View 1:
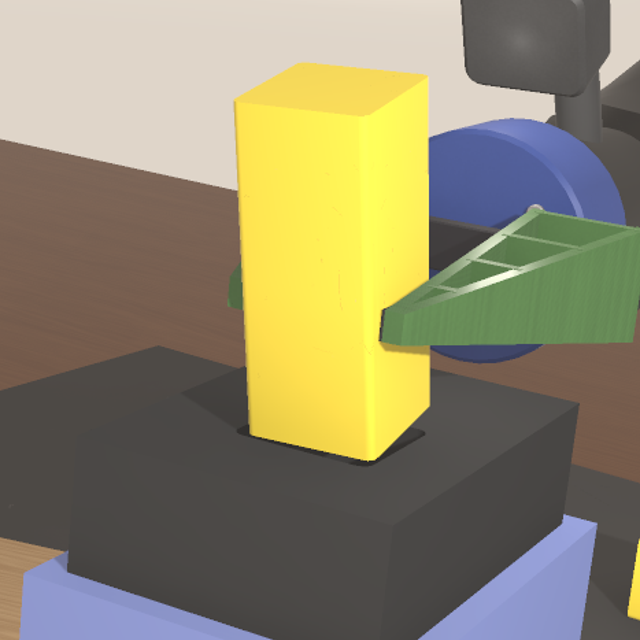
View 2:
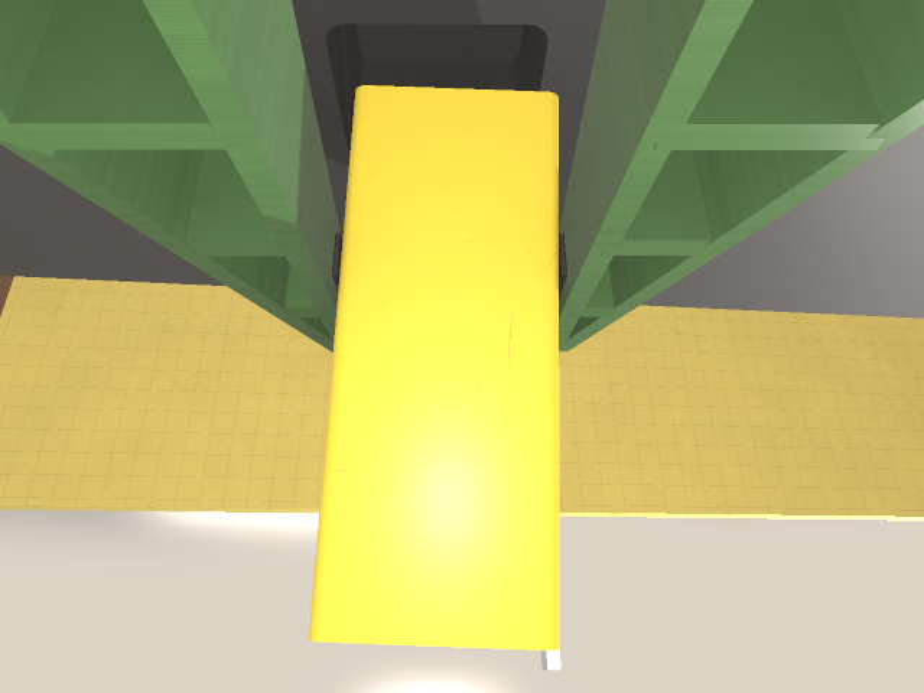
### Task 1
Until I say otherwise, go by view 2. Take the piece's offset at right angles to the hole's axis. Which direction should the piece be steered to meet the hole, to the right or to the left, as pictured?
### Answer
It should be steered to the left.
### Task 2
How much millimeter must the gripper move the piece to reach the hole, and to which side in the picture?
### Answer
3 mm to the left
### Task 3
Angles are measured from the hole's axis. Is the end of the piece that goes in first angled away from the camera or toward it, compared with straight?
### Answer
toward
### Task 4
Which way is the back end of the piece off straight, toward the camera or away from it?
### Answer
Away from the camera, by 11.5°.
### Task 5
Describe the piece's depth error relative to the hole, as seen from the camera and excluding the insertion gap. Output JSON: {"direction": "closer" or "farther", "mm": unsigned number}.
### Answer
{"direction": "farther", "mm": 3}
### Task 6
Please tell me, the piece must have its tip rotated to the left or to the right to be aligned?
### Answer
To the left.
